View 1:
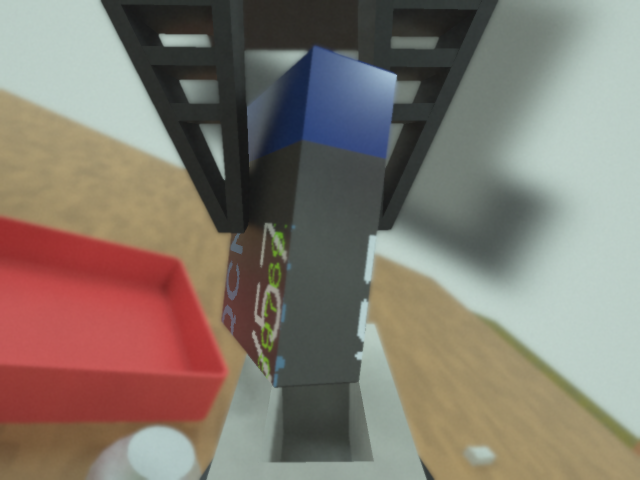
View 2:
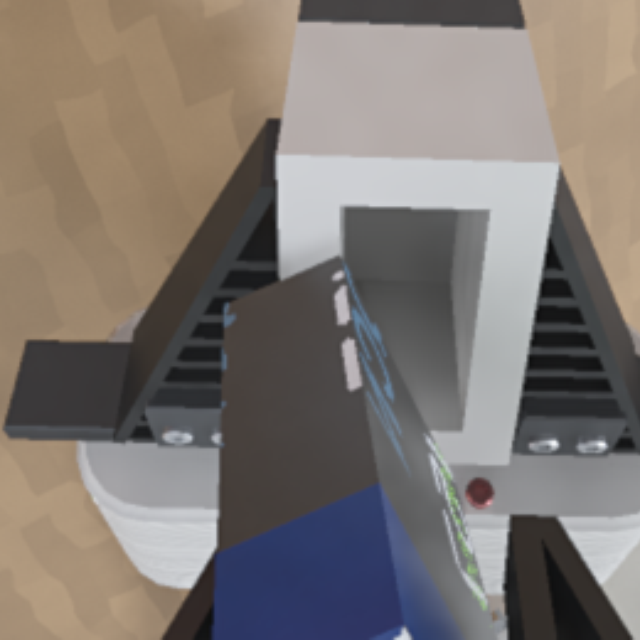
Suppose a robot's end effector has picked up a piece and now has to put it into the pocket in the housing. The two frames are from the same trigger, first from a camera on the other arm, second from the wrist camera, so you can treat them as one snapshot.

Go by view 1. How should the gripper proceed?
Tilt the piece's tail end 8° to the left and 12° nearer to the camera, pivoting on its leading end. Turn it 24° clockwise, as seen from its tail end. Move the piece 6.4 mm to the right and 1.3 mm further from the camera. Then slide it straight in.
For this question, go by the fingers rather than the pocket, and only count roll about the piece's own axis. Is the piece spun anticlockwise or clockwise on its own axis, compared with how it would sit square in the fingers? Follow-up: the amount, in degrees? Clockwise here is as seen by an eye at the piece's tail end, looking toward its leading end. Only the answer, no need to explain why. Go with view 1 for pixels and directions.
anticlockwise, 22°
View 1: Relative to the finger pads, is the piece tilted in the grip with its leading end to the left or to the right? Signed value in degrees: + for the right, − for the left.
-8
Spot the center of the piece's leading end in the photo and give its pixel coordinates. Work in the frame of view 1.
[277, 347]
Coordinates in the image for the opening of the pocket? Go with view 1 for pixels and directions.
[315, 384]
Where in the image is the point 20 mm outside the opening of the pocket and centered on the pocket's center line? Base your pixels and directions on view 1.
[315, 274]
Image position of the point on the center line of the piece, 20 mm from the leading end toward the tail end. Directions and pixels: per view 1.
[291, 227]
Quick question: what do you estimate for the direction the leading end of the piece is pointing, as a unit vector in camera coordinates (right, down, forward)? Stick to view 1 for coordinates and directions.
[-0.12, 0.99, 0.03]
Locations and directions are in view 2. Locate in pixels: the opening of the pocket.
[406, 328]
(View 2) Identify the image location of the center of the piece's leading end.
[346, 396]
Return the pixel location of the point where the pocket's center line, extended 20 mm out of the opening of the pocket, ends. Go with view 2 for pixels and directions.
[410, 494]
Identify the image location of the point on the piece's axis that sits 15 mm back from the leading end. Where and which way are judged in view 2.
[362, 506]
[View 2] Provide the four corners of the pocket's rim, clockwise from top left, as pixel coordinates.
[339, 205], [490, 209], [462, 431], [335, 429]
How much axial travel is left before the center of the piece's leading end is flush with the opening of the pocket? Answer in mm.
7.9 mm
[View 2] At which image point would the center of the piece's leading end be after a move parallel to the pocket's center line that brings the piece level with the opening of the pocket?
[348, 337]
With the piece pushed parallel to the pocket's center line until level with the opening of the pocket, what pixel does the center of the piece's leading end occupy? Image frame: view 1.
[278, 390]
